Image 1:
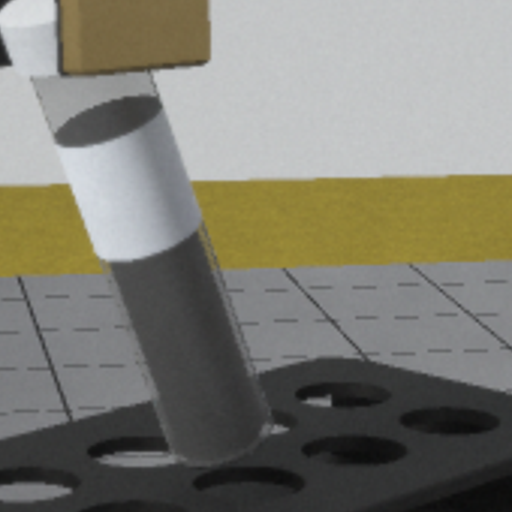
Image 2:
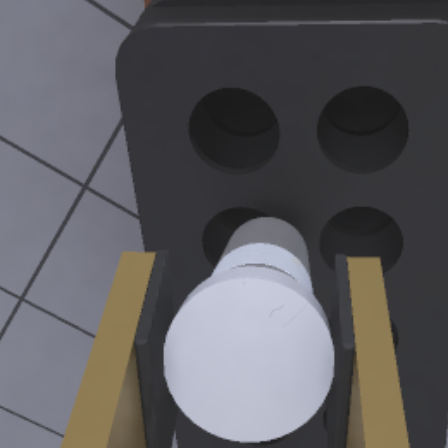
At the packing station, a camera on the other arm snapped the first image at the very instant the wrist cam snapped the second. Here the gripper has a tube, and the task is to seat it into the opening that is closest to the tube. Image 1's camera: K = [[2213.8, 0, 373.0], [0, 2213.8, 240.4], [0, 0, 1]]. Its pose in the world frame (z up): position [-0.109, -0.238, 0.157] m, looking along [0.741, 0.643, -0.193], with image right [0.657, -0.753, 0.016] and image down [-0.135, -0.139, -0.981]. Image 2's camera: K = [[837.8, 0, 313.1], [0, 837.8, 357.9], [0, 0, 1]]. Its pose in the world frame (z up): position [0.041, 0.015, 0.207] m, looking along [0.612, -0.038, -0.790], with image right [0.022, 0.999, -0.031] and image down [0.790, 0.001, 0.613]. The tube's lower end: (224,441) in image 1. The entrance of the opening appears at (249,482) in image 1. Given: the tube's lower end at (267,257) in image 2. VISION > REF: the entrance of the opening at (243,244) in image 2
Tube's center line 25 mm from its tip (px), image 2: (263,280)
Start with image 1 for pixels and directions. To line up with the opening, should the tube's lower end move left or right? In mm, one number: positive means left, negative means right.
-4
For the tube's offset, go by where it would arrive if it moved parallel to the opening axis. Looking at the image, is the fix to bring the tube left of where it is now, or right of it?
The fix is to bring it right.
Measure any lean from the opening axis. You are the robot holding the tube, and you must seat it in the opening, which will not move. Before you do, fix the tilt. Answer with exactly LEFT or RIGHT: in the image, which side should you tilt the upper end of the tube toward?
RIGHT
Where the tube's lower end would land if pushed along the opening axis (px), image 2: (269,243)
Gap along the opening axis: 6 mm
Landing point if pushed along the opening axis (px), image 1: (224,475)
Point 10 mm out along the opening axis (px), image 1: (250,420)
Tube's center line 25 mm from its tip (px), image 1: (175,305)
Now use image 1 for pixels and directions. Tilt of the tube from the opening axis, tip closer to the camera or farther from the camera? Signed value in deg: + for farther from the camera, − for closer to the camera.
13.3
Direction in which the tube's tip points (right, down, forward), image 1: [0.27, 0.87, 0.41]
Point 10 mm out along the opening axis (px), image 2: (238,269)
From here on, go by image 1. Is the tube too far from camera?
Yes
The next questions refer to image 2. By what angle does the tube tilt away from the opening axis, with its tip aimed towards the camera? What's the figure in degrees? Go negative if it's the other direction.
-22.0
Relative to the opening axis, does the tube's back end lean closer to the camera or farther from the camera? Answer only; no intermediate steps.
Closer
